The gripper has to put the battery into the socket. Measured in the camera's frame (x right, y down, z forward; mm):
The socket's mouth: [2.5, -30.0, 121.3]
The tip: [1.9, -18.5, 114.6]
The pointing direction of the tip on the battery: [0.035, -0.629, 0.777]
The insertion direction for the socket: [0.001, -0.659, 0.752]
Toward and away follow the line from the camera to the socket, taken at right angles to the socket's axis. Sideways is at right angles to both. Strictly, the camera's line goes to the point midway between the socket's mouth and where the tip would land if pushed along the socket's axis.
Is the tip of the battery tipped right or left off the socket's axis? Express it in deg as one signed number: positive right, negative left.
1.8

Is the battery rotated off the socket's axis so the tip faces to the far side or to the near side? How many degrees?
2.3 degrees to the far side

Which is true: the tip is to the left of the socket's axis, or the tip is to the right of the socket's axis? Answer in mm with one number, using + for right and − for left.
-1

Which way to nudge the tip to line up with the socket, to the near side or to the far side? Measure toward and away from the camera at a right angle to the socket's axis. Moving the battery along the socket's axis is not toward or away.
Near side
